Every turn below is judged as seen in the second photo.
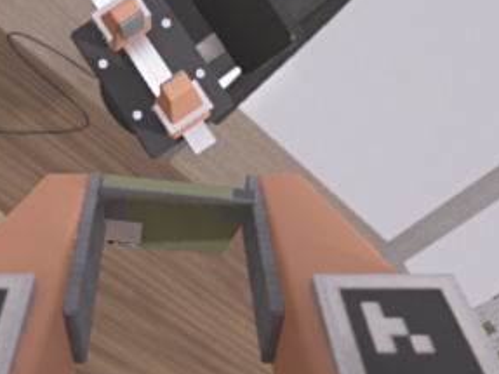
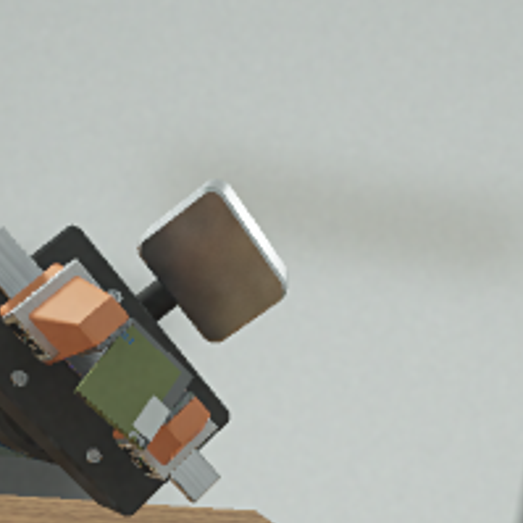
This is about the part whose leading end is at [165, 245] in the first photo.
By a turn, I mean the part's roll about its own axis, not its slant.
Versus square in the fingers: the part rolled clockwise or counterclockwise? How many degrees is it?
4 deg counterclockwise
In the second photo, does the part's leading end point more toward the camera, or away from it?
Toward
